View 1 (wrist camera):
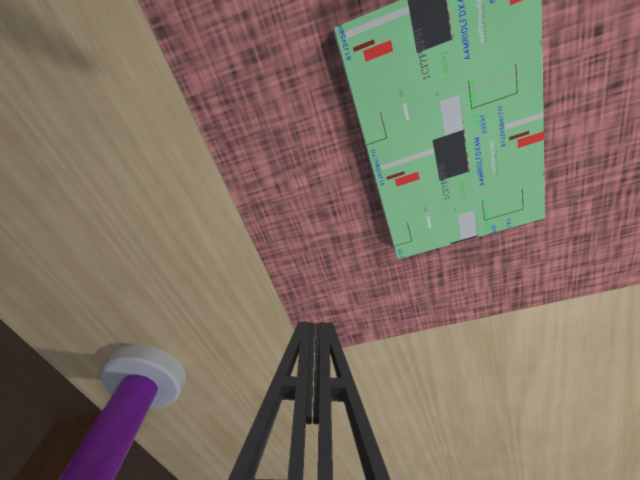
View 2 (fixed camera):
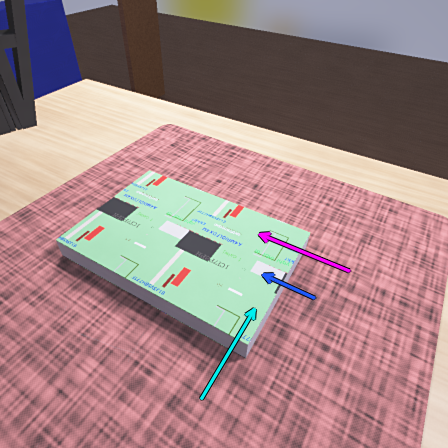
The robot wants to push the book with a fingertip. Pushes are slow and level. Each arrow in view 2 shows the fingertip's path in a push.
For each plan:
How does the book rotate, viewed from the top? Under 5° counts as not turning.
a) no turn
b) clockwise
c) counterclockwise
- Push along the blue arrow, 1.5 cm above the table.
a
